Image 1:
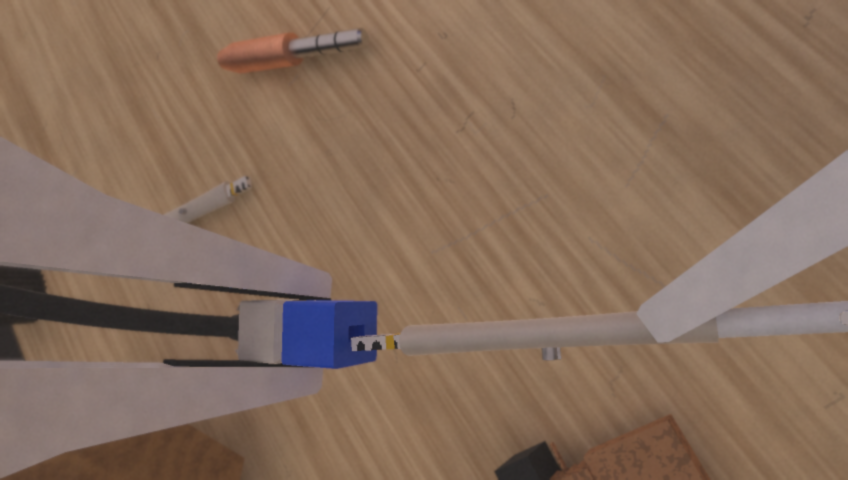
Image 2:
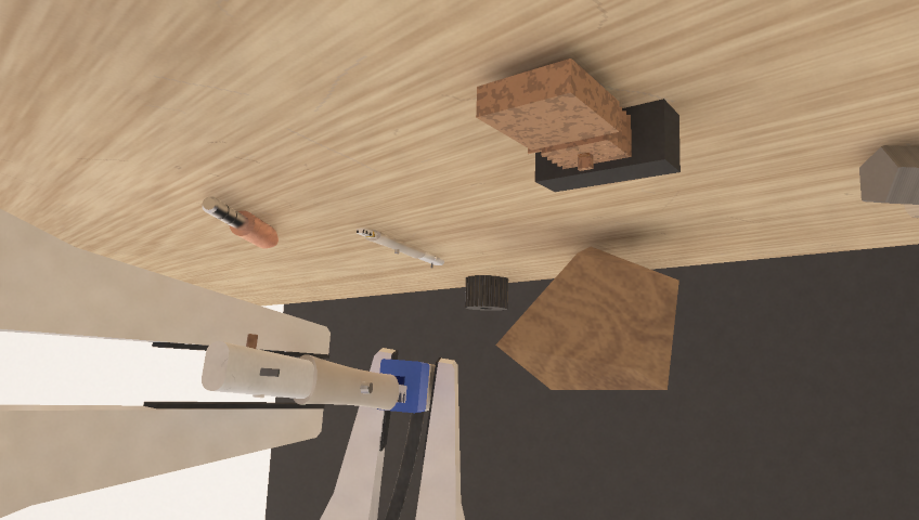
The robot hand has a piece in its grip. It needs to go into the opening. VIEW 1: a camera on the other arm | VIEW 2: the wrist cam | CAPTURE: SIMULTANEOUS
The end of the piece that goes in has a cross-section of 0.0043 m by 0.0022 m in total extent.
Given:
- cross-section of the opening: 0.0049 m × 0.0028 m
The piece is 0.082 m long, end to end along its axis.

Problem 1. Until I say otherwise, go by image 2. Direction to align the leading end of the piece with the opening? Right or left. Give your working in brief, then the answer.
Leading end at [402, 394], opening at [398, 385]
Gap along the axis ≈ 1.8 mm
Pushed straight in, it lands at [403, 394]
Its miss has a component of 5.0 px right
Scale that way ≈ 3.7 px/mm
Offset = 5.0 / 3.7 = 1.4 mm
So: left
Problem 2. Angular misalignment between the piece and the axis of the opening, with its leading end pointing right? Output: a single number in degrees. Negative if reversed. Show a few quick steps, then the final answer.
Leading end at [402, 394]
50 mm back along its center line: [318, 381]
If it were straight, that would be at [340, 396]
The difference has a component of 23.0 px left
At about 5.27 px/mm, that's 23.0 / 5.27 = 4.4 mm
Its tail end leans asin(4.4 / 50) = 5° that way, so its leading end points right
So: 5
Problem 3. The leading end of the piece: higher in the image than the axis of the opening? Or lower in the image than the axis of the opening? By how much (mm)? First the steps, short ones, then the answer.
Leading end at [402, 394], opening at [398, 385]
Gap along the axis ≈ 1.8 mm
Pushed straight in, it lands at [403, 394]
Its miss has a component of 8.6 px down in the image
Scale that way ≈ 3.86 px/mm
Offset = 8.6 / 3.86 = 2.2 mm
So: lower, 2.2 mm
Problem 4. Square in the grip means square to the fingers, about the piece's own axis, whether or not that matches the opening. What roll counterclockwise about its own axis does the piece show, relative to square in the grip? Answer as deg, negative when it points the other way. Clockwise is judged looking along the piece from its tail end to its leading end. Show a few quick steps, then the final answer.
Across its leading end, its midline runs from [401, 402] to [403, 385]
Square in the fingers, that would run from [401, 402] to [403, 385]
So it's rolled about 0°
So: 0
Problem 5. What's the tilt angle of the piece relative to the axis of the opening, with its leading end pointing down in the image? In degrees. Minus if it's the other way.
3
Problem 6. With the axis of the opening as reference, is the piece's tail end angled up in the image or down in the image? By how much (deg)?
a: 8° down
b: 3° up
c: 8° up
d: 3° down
b
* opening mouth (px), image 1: [356, 333]
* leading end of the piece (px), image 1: [357, 343]
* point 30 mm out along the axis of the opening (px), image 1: [517, 341]
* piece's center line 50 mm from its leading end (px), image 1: [667, 326]
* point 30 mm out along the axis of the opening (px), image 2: [367, 384]
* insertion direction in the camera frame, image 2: [0.13, 0.20, 0.97]
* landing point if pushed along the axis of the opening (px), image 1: [349, 342]
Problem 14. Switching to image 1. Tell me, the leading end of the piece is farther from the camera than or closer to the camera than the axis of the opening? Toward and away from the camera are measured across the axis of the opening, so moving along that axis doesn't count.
closer
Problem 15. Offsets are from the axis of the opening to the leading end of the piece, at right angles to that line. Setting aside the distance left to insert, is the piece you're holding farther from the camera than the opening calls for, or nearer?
Nearer
